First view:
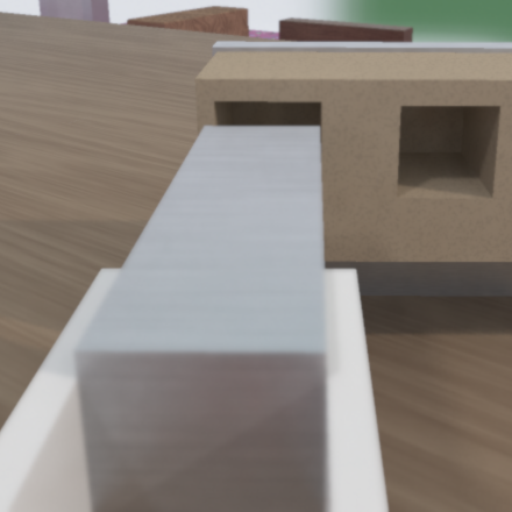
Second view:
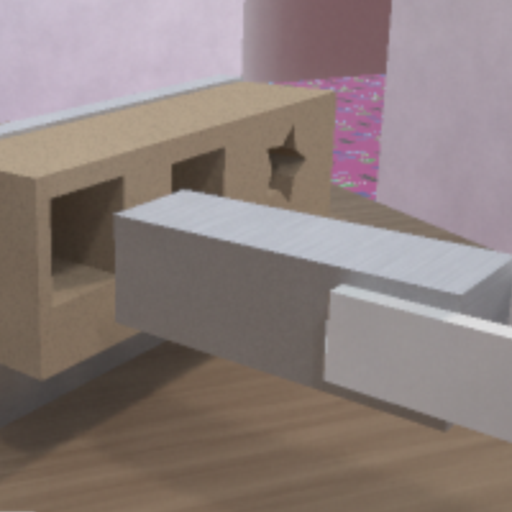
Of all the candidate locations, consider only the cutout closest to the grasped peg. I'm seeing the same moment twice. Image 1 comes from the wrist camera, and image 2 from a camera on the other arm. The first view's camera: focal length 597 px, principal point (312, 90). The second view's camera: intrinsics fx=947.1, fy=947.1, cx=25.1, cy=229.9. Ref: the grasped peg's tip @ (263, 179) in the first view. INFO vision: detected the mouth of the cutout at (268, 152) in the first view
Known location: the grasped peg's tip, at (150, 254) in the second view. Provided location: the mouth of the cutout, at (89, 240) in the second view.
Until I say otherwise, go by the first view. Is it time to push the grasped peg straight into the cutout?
Yes. It's lined up and straight, so slide it straight in.
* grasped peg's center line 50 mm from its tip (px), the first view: (240, 288)
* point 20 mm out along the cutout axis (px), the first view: (263, 178)
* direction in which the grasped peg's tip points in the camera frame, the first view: [0.00, -0.25, 0.97]
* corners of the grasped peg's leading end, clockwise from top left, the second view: (114, 214), (183, 189), (182, 290), (115, 322)
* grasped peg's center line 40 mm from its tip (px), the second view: (283, 289)
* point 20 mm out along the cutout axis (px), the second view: (145, 254)
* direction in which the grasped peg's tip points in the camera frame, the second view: [-0.71, -0.19, 0.68]
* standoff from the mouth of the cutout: 22 mm
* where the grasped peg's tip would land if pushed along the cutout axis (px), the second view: (89, 238)
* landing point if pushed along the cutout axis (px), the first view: (268, 151)
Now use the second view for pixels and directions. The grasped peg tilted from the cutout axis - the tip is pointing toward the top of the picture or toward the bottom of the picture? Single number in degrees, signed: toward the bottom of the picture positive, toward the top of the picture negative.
0
